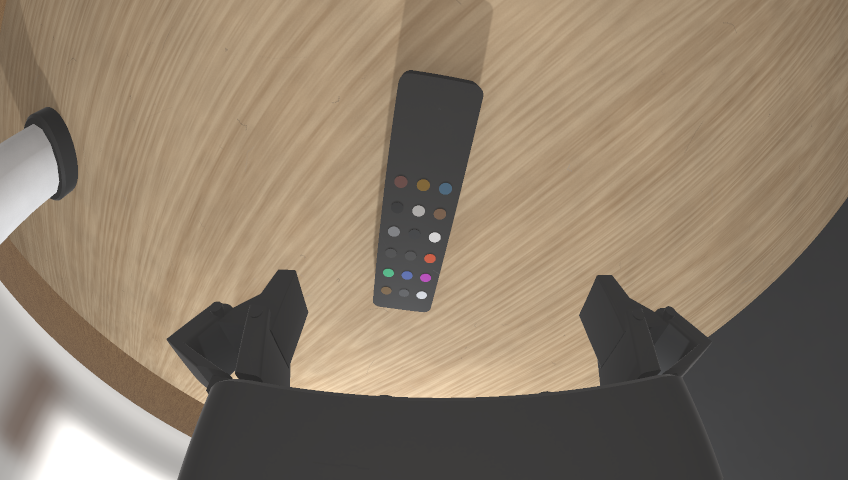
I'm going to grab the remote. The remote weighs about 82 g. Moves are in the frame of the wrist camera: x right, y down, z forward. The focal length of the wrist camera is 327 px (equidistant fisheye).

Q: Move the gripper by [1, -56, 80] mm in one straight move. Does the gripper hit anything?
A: Yes.

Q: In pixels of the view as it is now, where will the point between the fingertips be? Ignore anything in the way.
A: [440, 180]

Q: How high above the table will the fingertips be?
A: -5 mm
